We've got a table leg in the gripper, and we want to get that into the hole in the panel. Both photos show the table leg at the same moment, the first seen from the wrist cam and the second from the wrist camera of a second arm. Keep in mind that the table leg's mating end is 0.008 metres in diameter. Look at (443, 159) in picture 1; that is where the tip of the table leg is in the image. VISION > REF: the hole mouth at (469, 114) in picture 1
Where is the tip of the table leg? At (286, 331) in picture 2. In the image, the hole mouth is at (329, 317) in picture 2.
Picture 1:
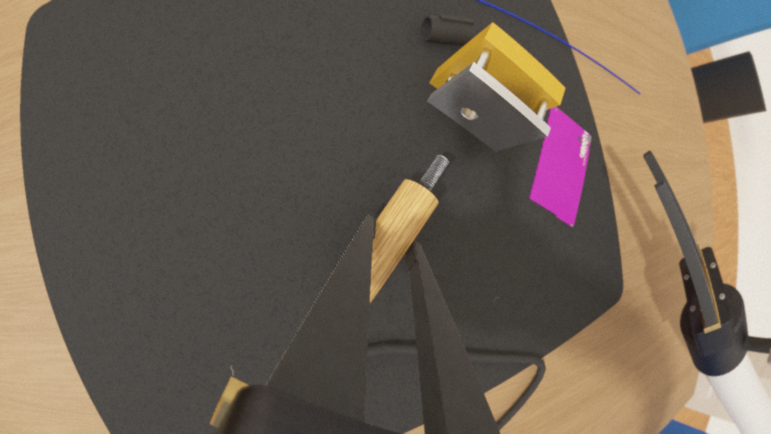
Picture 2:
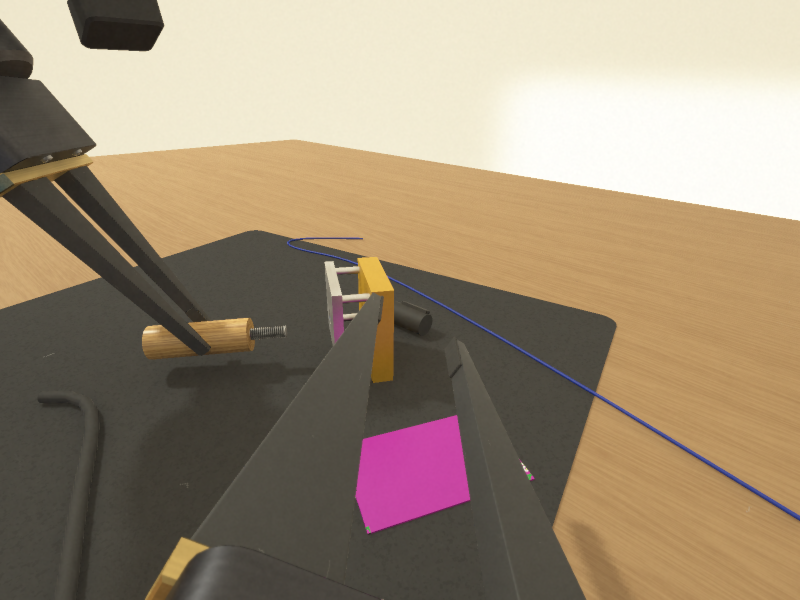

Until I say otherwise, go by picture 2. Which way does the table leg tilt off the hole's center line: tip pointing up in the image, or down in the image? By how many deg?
1° down

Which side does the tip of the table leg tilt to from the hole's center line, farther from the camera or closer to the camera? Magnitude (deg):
7° closer

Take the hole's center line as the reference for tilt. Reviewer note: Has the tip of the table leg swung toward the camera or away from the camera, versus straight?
The tip has swung 7° toward the camera.

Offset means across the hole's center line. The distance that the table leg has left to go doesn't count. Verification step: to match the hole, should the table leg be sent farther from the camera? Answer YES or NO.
NO

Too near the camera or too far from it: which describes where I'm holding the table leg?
Too far from it.

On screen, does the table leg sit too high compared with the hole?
No
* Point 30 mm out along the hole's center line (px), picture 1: (447, 157)
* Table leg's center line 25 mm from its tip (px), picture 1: (418, 195)
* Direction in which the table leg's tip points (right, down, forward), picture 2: [0.99, -0.08, 0.11]
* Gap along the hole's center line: 29.0 mm
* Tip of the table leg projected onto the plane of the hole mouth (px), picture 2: (330, 326)
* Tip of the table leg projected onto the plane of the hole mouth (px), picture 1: (463, 118)

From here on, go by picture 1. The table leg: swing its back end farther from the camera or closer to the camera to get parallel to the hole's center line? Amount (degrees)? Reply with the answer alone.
0°

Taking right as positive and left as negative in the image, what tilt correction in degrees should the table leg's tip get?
-7°
